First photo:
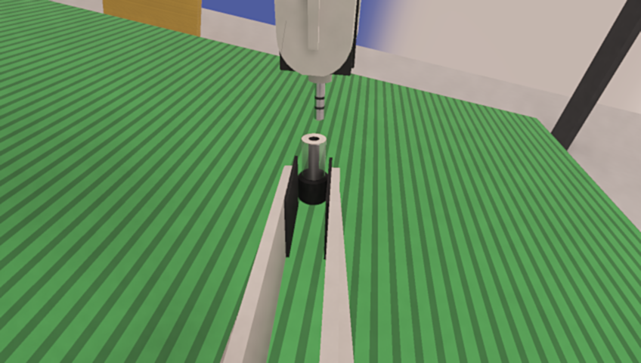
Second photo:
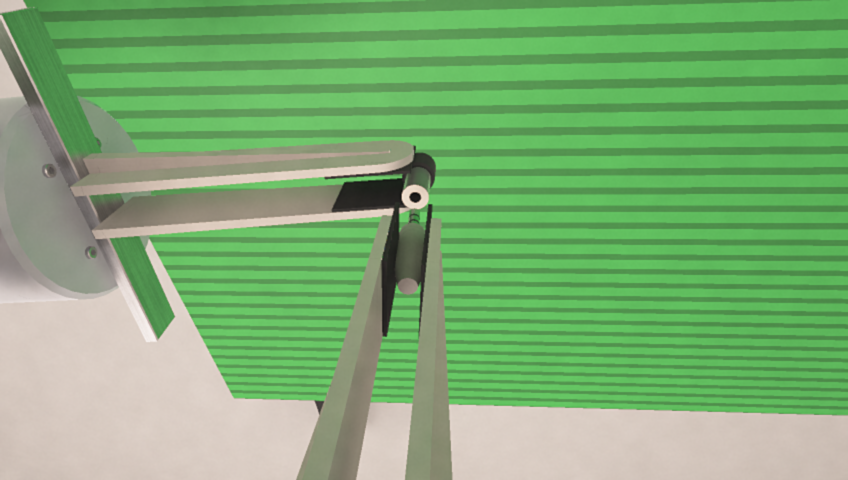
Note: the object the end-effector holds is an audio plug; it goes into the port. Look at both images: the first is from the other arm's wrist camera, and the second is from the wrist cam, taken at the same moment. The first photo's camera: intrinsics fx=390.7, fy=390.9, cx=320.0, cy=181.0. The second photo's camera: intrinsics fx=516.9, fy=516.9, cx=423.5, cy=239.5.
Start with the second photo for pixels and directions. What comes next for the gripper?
Shift the audio plug 0.7 mm left and 1.6 mm toward the camera. Then slide it straight in.
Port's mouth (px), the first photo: (314, 138)
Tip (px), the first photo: (319, 119)
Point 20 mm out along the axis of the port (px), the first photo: (314, 84)
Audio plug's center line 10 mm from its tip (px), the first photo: (319, 91)
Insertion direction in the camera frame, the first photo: [-0.02, 0.86, 0.52]
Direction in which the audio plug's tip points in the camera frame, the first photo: [-0.03, 0.87, 0.49]
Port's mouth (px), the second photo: (415, 197)
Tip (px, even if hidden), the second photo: (414, 212)
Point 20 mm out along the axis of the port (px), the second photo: (410, 227)
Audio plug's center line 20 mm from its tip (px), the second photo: (411, 245)
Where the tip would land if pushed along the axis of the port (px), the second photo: (416, 201)
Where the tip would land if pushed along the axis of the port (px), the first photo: (318, 138)
